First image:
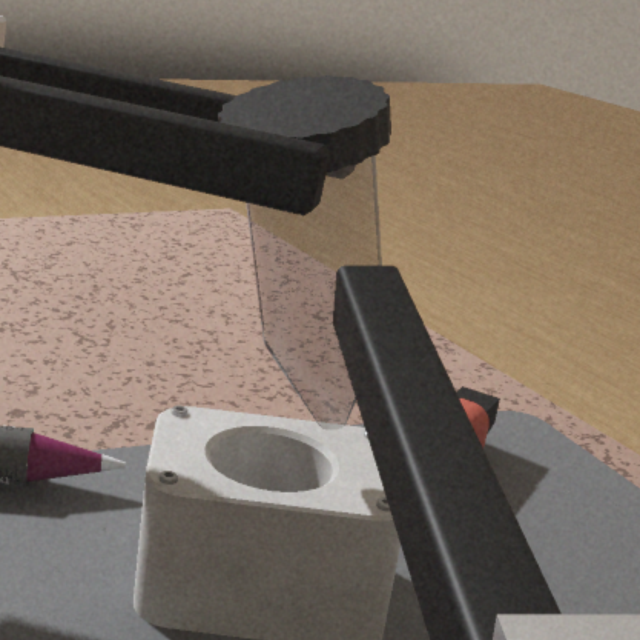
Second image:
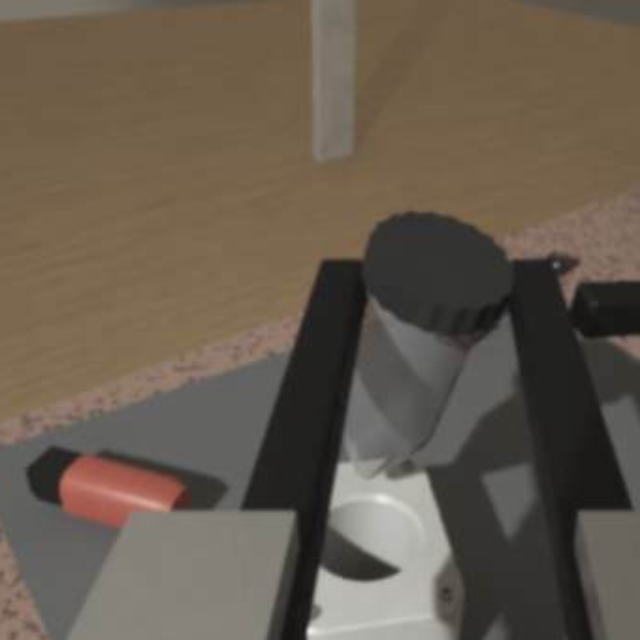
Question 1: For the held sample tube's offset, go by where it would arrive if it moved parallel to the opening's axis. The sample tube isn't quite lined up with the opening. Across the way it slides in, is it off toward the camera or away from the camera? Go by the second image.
away

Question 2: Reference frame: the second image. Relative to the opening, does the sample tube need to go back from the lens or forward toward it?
Forward toward the lens, 12.9 mm.

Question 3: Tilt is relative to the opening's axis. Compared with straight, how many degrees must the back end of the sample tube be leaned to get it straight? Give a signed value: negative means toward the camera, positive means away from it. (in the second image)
+11°

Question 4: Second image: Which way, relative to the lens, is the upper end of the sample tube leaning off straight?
Toward the lens

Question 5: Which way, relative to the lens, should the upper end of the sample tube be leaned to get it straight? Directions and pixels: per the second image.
Away from the lens

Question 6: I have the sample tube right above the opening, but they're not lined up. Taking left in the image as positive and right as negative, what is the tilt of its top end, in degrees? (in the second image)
-12°

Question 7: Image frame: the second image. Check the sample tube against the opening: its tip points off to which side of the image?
Left
